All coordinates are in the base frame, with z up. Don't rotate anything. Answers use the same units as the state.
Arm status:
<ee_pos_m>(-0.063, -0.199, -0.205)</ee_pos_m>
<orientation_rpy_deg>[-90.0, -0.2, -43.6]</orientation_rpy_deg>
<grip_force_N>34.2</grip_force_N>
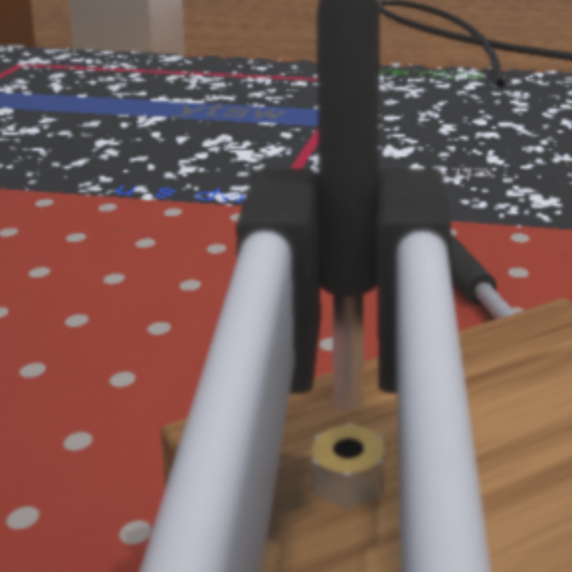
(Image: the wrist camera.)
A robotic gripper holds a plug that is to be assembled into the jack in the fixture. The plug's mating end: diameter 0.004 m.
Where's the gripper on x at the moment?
-0.063

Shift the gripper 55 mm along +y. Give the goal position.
(-0.063, -0.144, -0.205)

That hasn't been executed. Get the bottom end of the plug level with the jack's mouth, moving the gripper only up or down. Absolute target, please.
(-0.063, -0.199, -0.212)
